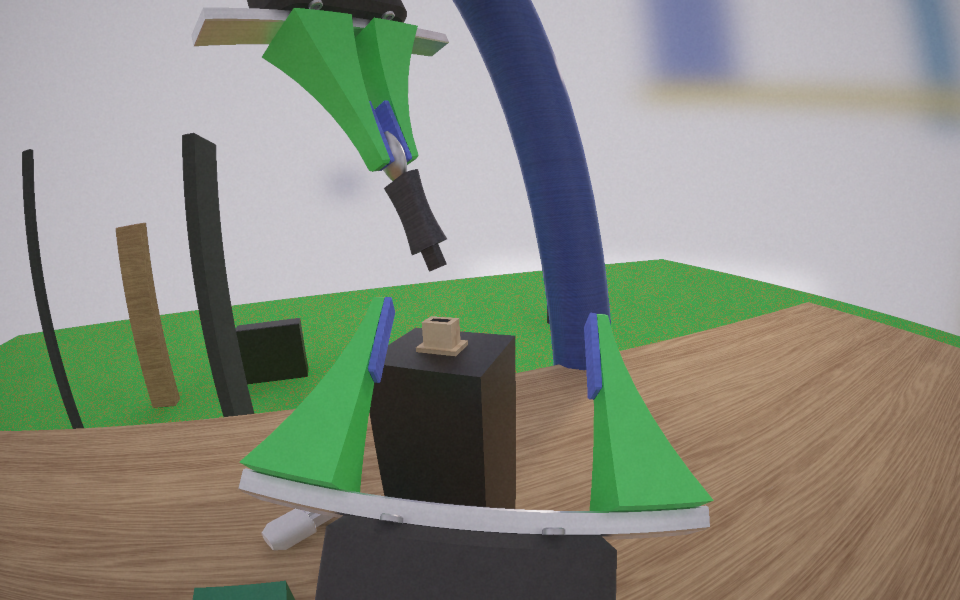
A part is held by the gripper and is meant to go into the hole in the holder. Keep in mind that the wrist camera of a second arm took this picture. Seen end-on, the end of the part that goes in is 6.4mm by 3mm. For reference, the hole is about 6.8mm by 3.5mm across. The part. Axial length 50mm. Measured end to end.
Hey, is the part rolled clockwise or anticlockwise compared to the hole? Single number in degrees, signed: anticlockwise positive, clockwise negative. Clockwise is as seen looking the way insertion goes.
-21
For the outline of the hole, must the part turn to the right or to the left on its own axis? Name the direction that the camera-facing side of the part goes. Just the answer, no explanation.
right
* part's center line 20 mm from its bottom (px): (414, 213)
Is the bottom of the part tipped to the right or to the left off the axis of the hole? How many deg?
20° right
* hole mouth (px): (440, 320)
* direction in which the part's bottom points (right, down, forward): [0.39, 0.91, 0.11]
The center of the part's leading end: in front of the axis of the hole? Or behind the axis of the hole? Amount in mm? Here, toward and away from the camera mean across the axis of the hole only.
2 mm behind
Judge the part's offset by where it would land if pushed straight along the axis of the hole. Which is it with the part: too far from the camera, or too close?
Too far from the camera, 2 mm.
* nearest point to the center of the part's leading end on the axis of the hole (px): (437, 269)
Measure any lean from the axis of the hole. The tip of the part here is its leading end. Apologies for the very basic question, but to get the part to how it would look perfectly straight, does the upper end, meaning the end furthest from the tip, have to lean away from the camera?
No
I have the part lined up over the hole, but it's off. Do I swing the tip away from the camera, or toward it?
Away from the camera.
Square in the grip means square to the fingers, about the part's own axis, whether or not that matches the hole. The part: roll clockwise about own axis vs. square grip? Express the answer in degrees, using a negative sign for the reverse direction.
4
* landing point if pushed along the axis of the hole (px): (441, 318)
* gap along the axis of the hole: 17 mm
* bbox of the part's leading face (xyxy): [429, 264, 447, 272]
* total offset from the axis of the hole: 2 mm
